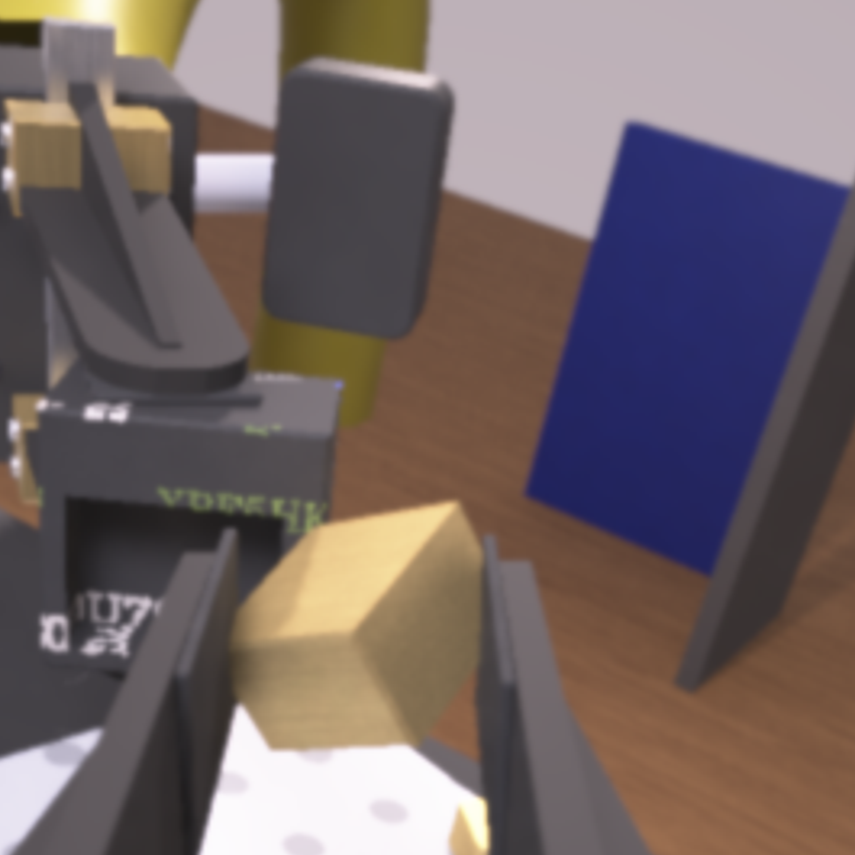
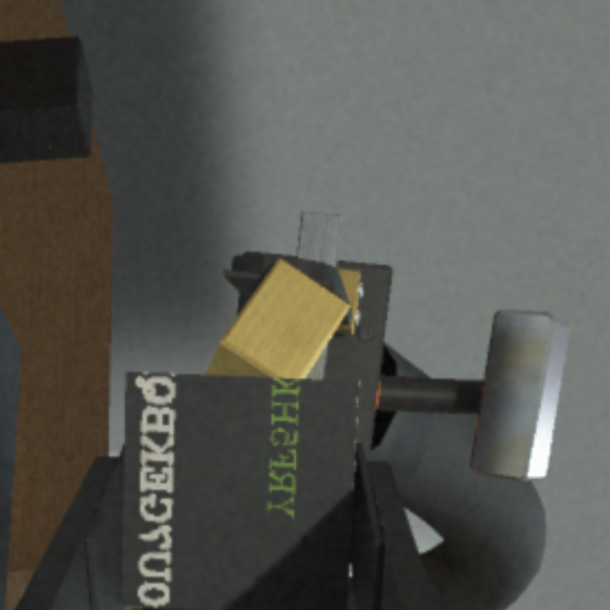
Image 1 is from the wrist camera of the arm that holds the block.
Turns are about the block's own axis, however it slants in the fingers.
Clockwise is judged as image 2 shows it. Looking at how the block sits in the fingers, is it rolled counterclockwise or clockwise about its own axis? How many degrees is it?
30° clockwise
